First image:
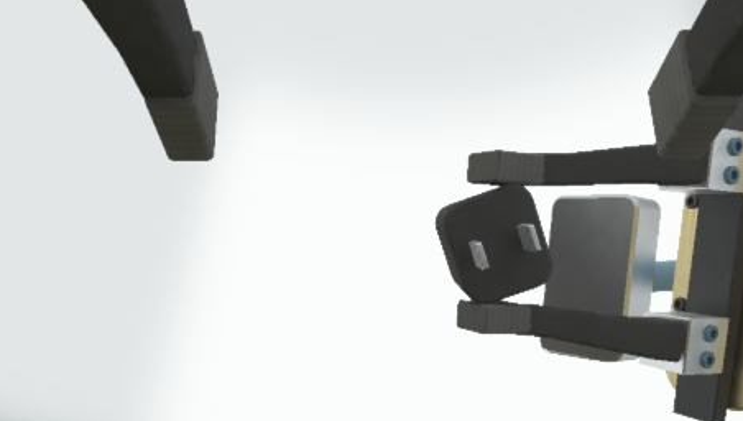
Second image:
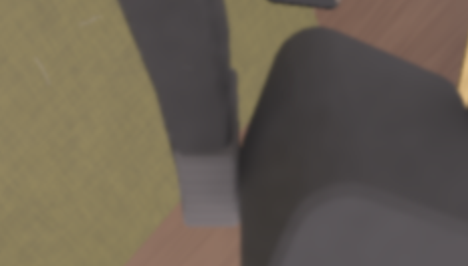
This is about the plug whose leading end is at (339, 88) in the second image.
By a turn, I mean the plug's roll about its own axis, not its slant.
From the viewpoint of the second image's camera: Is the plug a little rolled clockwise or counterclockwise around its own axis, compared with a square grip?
Clockwise
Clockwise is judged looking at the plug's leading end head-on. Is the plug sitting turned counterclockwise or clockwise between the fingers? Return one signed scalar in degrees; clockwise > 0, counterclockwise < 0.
-22
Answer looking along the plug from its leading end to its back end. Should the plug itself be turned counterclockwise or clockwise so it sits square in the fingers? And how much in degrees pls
Clockwise, 22°
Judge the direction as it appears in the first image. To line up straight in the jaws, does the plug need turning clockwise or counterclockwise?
Clockwise
